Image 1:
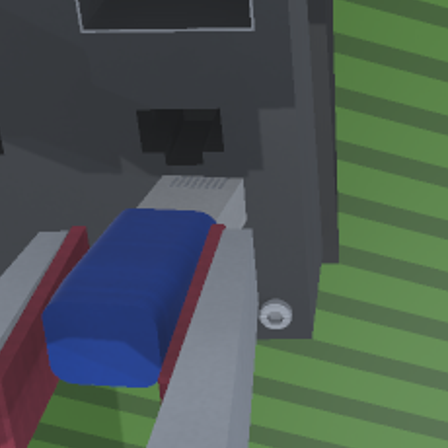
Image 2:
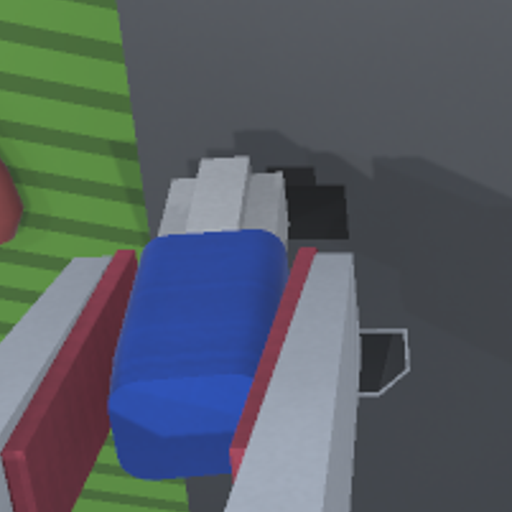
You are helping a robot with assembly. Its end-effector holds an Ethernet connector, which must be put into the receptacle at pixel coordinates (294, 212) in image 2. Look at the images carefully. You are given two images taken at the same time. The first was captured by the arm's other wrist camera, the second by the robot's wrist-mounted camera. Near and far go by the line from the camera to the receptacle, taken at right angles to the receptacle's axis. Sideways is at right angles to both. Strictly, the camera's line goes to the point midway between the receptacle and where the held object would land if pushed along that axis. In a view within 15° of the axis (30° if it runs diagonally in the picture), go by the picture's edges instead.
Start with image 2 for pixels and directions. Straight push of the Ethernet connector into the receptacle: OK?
No. Swing the Ethernet connector's back end 9° to the left, pivoting on its tip. Move the Ethernet connector 7 mm to the right and 3 mm away from the viewer. Then guide it straight in.
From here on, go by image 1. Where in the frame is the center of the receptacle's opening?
x=180, y=131
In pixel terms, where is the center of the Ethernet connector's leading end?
x=205, y=197
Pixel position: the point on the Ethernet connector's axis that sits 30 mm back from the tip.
x=128, y=306
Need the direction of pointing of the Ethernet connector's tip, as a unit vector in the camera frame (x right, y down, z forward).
[0.10, -0.38, 0.92]
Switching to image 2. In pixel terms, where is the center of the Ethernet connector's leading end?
x=231, y=200
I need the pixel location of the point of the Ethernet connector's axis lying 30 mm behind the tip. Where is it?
x=202, y=369
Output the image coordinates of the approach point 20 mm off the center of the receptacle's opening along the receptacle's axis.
x=257, y=297
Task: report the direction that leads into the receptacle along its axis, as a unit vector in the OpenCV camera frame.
[-0.01, -0.39, 0.92]
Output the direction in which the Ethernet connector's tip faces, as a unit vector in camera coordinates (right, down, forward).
[-0.14, -0.47, 0.87]
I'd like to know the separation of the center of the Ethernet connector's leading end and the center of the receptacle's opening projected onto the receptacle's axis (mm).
9 mm
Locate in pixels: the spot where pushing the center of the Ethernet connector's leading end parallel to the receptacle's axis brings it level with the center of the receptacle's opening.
x=250, y=166
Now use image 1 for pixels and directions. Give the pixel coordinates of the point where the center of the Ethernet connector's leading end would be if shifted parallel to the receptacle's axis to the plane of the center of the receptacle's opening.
x=215, y=165
